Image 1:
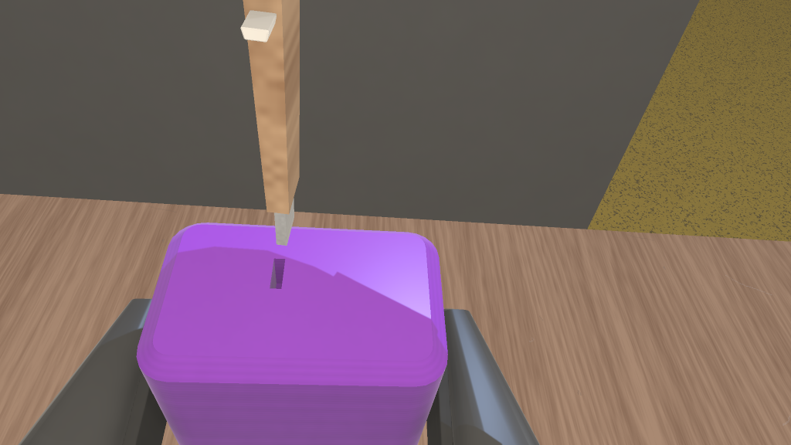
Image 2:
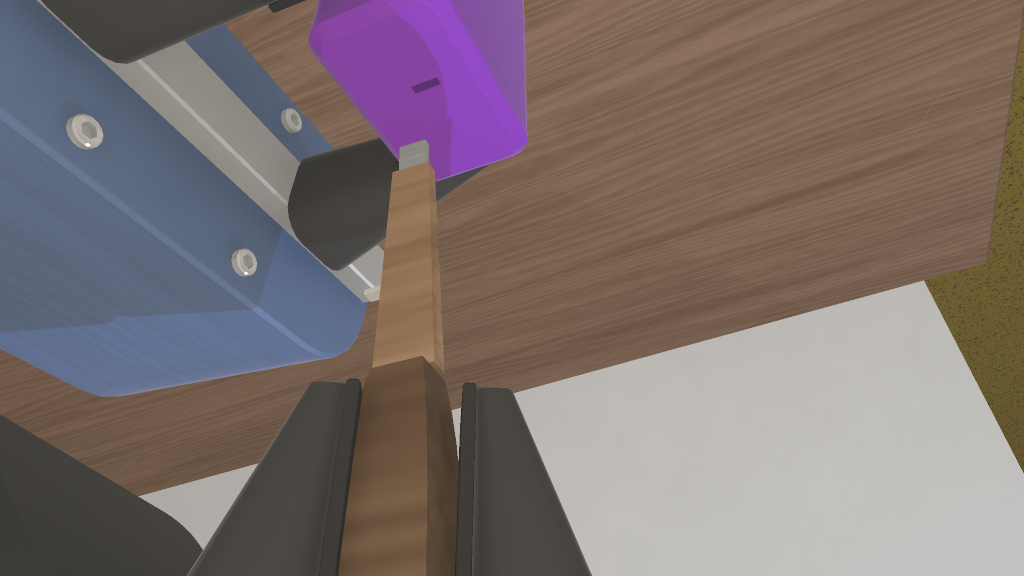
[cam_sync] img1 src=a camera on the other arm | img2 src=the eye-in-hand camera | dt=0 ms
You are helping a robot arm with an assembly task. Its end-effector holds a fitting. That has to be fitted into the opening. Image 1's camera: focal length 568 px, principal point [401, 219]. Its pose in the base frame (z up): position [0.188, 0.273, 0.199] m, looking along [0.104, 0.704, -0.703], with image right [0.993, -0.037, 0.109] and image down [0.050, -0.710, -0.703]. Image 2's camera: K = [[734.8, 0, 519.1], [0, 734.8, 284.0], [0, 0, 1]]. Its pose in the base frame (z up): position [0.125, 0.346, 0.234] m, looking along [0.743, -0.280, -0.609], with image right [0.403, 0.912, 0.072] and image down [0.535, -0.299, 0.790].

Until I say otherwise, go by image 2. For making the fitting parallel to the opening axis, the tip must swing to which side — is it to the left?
No

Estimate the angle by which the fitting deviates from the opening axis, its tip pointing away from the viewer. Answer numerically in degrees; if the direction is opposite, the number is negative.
+2
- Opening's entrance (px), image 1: [277, 273]
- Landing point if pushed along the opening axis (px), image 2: [419, 97]
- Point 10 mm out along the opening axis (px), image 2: [421, 134]
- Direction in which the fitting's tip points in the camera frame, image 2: [-0.07, -0.79, 0.61]
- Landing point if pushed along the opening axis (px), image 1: [289, 287]
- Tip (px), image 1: [285, 231]

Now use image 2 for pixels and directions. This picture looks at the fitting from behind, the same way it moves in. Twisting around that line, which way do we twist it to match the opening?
Counterclockwise.
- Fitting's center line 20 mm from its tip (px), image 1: [276, 43]
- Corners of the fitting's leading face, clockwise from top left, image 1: [284, 216], [294, 218], [286, 246], [276, 245]
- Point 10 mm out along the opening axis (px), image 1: [272, 214]
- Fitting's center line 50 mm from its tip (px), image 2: [404, 509]

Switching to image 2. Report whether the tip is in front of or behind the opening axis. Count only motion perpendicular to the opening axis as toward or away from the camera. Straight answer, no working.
Behind

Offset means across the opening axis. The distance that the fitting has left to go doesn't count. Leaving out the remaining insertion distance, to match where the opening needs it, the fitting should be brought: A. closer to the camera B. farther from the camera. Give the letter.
A
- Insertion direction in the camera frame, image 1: [-0.11, 0.65, 0.75]
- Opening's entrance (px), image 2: [425, 85]
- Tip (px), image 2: [414, 145]

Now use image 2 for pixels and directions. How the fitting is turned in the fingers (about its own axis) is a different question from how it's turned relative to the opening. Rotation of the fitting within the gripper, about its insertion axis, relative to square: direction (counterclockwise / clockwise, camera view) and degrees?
counterclockwise, 24°

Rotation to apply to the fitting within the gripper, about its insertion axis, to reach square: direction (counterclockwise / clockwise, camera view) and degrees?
clockwise, 24°
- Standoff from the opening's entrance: 10 mm
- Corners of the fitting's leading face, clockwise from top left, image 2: [399, 147], [426, 138], [429, 144], [403, 152]
